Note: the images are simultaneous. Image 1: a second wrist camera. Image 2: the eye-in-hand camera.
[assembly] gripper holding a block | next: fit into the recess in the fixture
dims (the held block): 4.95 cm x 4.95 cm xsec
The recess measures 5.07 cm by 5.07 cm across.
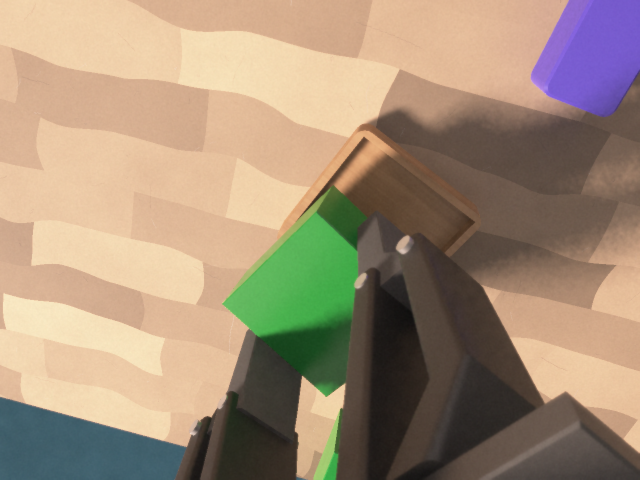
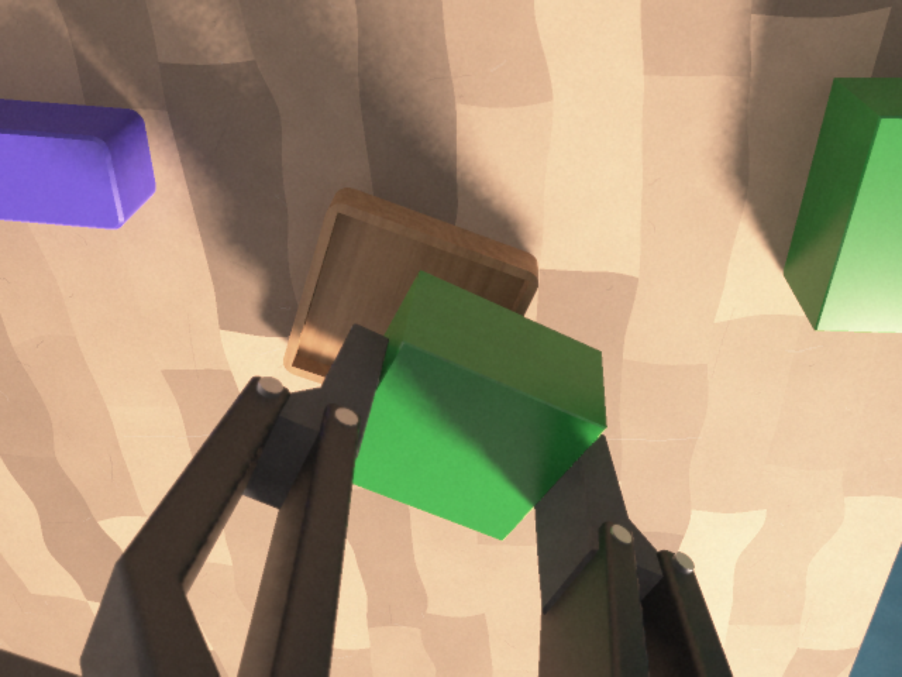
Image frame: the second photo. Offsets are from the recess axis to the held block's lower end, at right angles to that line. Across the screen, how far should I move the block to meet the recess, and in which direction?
18.9 mm to the left
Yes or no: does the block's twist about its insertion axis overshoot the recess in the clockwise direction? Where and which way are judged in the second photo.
Yes
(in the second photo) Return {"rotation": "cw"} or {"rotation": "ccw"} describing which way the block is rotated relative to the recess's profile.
{"rotation": "cw"}
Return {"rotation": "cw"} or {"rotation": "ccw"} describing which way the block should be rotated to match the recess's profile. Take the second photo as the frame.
{"rotation": "ccw"}
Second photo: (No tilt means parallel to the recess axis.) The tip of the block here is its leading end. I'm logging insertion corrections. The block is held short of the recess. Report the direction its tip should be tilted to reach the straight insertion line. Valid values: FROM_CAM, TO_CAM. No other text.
FROM_CAM
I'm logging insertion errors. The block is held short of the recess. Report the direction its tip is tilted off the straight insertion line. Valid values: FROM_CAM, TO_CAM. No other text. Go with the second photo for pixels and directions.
TO_CAM
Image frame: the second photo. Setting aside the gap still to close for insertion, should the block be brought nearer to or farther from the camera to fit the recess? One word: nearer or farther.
nearer
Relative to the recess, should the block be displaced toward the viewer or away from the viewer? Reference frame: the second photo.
Toward the viewer
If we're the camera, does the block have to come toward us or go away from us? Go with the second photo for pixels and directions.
toward us
